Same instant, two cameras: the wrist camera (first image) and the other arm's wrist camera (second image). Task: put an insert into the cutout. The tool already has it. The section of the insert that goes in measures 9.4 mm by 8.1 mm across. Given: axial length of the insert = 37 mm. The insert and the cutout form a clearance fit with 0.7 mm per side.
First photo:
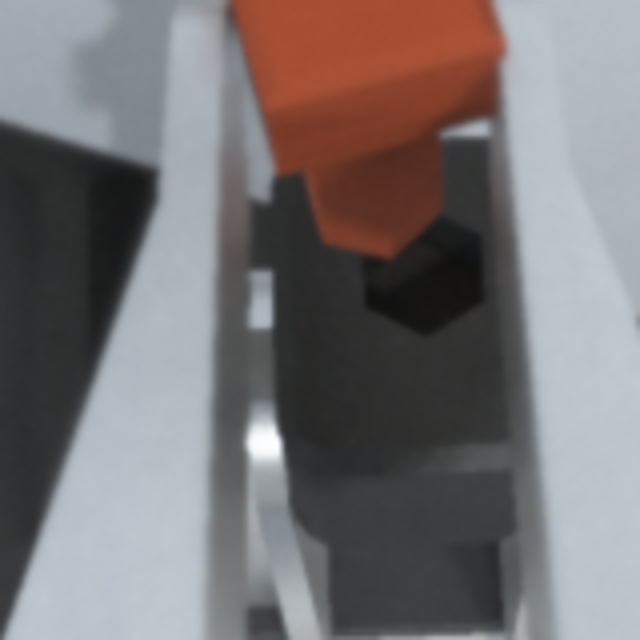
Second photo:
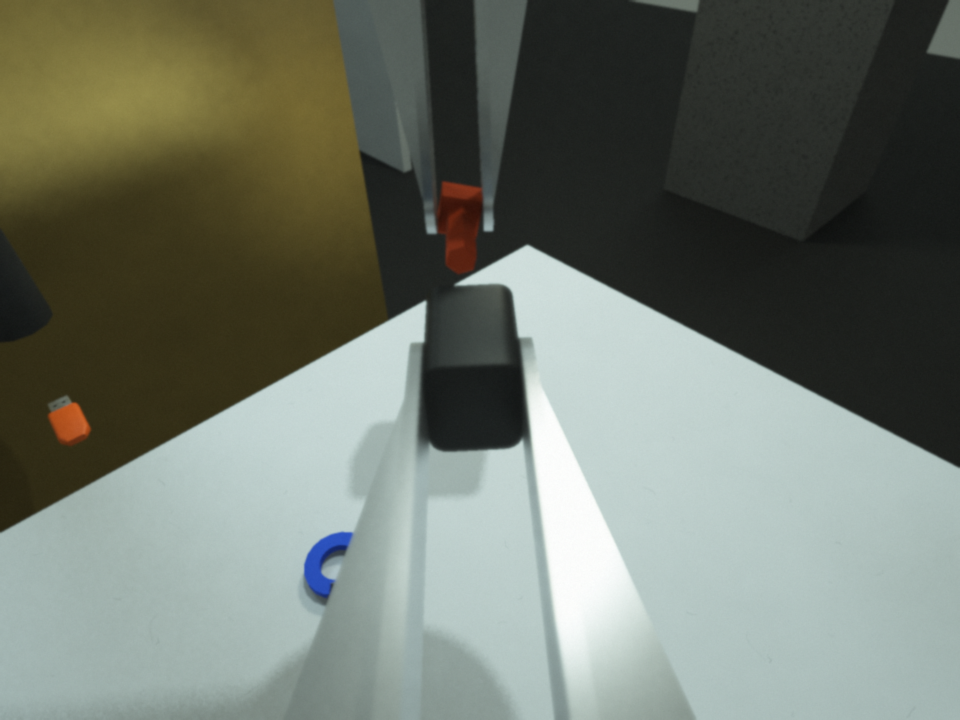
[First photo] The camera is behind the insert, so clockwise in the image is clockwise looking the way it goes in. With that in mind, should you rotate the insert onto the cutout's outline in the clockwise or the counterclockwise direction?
Rotate it in the clockwise direction.
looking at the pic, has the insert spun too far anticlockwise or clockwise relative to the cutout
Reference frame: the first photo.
anticlockwise
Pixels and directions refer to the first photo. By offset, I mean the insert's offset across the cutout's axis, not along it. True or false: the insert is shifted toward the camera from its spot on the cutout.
True
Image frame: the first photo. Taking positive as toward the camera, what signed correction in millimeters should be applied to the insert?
-3 mm
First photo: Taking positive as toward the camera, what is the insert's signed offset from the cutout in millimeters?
+3 mm
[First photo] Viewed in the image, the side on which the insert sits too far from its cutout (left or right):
Left
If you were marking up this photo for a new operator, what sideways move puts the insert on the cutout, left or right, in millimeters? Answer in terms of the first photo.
Right, 3 mm
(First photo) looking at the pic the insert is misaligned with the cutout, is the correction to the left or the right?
to the right
